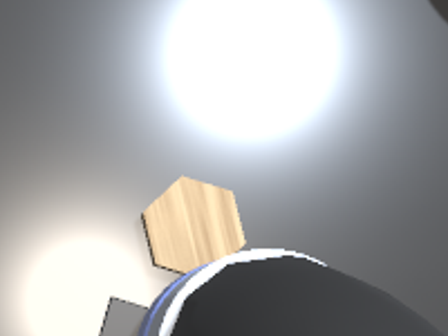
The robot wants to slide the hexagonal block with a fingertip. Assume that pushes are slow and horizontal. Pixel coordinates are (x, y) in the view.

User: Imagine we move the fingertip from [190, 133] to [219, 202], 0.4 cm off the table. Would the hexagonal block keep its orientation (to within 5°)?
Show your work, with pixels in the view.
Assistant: In the view, it goes mostly down.
The center of mass is at [192, 228].
The push's line passes right of the center of mass.
Pushing down, right of the center of mass, turns it clockwise.
Answer: No
